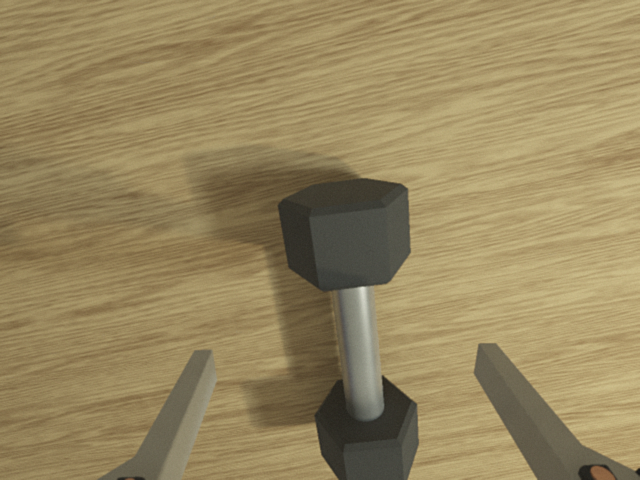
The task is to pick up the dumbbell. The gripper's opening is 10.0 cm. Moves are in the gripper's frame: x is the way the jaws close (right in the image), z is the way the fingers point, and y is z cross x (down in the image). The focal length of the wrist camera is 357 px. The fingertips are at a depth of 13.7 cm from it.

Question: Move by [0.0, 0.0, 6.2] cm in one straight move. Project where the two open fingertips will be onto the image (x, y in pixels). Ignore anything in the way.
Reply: [244, 288] and [427, 284]

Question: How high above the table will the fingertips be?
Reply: 3.3 cm

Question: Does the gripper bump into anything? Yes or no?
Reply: No

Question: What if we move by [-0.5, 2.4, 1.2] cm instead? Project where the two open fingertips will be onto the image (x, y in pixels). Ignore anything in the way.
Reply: [217, 393] and [445, 387]

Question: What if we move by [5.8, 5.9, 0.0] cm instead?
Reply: [362, 471] and [587, 465]
